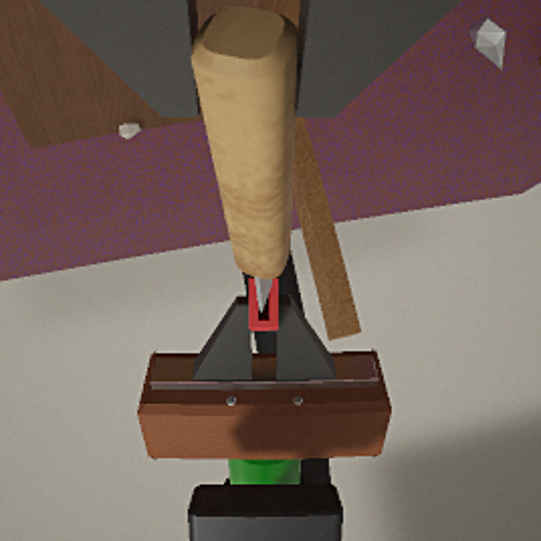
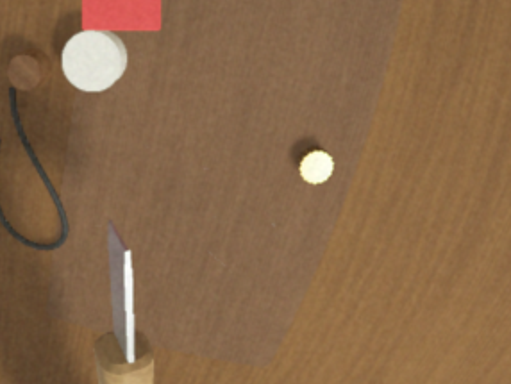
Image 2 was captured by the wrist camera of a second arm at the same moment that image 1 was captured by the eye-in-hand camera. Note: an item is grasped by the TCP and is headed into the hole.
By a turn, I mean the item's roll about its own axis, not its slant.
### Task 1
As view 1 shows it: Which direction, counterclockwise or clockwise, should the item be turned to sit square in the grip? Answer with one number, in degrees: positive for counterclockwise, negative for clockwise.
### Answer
19

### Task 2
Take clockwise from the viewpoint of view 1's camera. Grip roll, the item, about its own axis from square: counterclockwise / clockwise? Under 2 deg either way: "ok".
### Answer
clockwise
